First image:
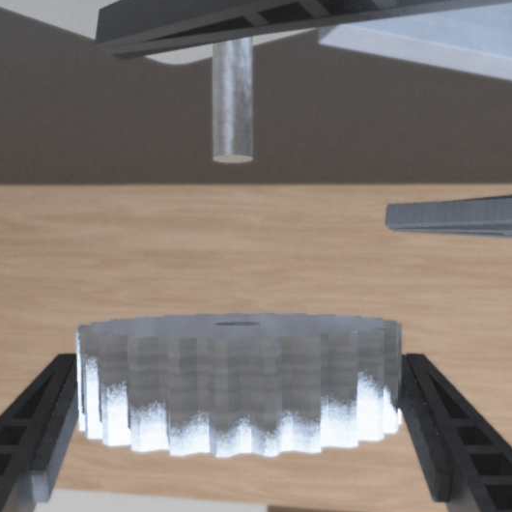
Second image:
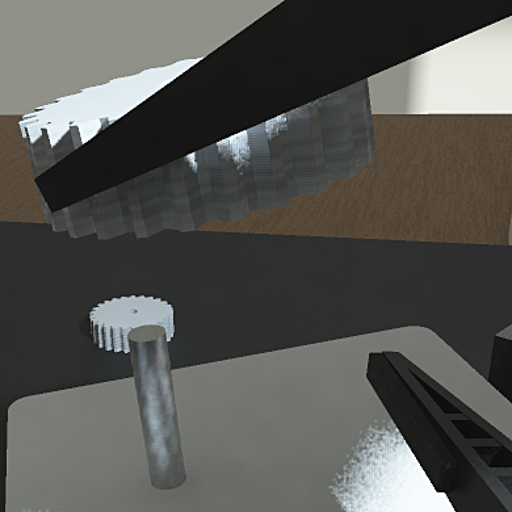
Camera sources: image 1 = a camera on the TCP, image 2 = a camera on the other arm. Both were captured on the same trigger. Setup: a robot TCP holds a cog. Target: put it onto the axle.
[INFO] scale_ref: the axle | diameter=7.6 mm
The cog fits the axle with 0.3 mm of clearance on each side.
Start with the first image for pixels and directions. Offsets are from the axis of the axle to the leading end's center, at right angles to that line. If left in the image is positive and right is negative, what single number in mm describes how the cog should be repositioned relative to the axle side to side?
+1.1 mm

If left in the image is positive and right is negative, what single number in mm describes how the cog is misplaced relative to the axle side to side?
-1.1 mm

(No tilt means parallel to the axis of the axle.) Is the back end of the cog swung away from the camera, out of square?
Yes

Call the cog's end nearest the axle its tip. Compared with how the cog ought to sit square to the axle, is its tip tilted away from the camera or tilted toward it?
Toward it

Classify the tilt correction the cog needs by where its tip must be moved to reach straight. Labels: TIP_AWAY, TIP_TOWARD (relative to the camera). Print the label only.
TIP_AWAY

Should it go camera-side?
No.

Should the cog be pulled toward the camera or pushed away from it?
pushed

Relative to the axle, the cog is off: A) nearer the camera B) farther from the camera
A
